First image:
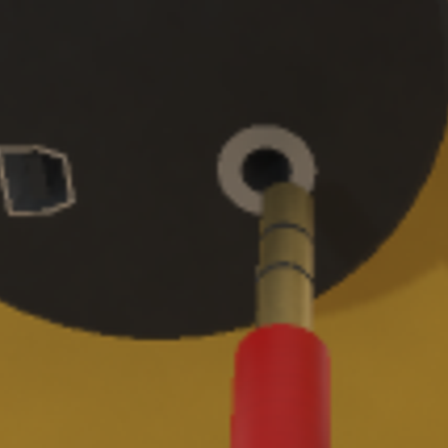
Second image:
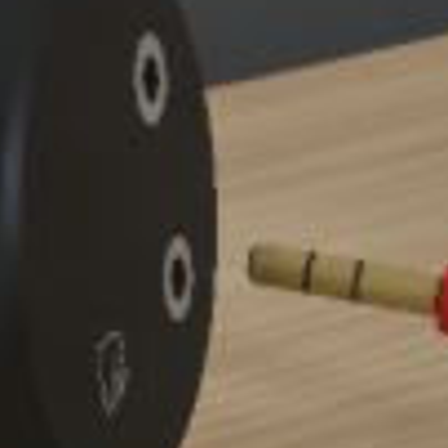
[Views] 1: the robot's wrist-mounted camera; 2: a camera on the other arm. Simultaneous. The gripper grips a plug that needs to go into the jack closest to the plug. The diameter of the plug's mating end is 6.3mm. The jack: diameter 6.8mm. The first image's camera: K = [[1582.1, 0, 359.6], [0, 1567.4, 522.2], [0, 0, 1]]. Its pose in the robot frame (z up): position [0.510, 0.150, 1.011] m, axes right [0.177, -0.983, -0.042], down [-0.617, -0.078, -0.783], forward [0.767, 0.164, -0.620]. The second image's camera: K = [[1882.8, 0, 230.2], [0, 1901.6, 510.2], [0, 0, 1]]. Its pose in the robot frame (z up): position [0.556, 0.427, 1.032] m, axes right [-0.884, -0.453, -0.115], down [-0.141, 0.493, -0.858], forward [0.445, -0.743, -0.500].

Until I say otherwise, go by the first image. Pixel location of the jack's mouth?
(266, 171)
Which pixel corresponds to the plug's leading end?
(286, 198)
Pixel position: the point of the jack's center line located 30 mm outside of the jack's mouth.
(256, 284)
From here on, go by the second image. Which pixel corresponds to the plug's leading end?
(250, 262)
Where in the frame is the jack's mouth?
(178, 278)
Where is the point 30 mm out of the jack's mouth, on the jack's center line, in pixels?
(369, 280)
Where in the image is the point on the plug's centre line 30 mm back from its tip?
(444, 297)
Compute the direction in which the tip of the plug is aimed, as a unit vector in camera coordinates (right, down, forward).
[-0.96, -0.20, 0.21]
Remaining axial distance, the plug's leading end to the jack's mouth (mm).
11 mm
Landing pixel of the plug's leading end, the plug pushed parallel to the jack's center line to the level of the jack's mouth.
(183, 261)
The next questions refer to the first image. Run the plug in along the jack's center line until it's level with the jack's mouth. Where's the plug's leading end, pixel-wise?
(289, 160)
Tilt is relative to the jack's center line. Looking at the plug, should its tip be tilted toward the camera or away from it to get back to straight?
away
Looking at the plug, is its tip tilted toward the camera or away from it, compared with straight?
toward
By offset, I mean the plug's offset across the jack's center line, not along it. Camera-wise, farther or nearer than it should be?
Nearer
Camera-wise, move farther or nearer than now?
Farther
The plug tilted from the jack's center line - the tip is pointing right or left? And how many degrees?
left, 1 degree
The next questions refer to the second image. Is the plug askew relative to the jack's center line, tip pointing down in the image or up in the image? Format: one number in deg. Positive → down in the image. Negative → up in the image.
-9
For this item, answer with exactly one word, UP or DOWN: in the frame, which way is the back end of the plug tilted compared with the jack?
DOWN
